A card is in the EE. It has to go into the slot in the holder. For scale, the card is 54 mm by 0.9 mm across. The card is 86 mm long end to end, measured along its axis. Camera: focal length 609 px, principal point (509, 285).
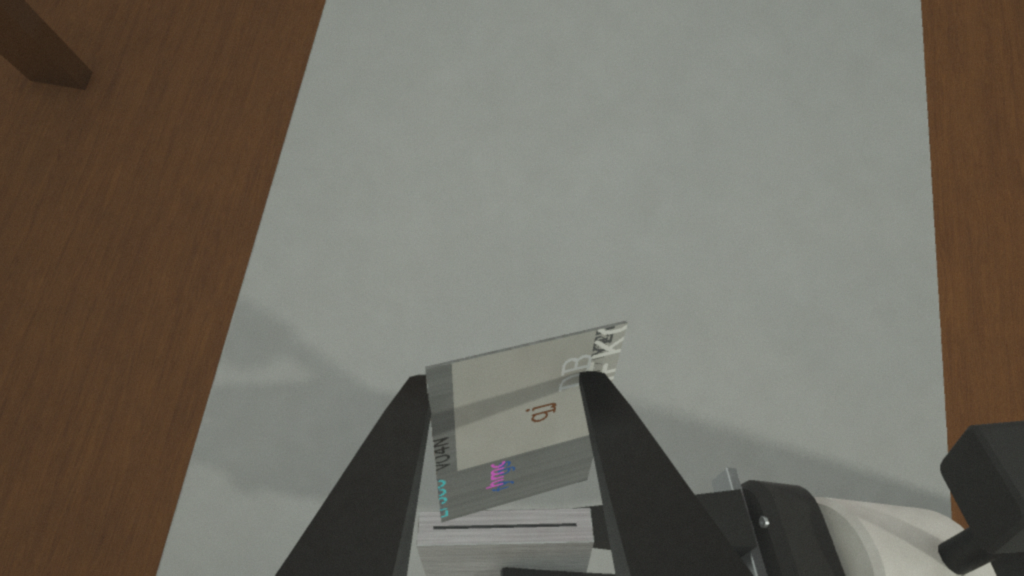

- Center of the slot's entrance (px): (504, 526)
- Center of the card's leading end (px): (516, 499)
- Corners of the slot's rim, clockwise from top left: (435, 526), (573, 522), (574, 526), (435, 529)
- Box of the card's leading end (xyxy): [444, 479, 583, 521]
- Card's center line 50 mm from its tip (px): (523, 421)
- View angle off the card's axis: 26°
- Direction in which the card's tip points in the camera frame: [-0.03, 0.71, 0.71]
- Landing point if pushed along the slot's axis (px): (516, 525)
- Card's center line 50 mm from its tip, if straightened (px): (516, 426)
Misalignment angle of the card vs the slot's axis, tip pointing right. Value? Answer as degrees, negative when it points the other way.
-2
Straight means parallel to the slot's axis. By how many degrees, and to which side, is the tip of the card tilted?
2° to the left
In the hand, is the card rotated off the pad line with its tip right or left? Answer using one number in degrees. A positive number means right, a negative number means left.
-2
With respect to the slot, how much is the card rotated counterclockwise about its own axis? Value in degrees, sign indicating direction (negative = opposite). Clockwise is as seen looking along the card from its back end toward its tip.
17
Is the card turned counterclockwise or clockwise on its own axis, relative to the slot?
Counterclockwise
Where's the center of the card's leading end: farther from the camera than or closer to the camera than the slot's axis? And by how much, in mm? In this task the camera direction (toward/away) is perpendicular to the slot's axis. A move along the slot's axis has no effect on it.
Farther, 0.4 mm
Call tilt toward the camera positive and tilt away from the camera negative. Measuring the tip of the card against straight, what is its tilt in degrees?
+2°
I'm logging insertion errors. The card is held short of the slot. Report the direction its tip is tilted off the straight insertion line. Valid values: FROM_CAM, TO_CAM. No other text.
TO_CAM
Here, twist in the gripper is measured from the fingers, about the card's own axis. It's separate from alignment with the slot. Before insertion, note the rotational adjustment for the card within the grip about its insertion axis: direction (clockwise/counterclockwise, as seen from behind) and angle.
Clockwise, 17°
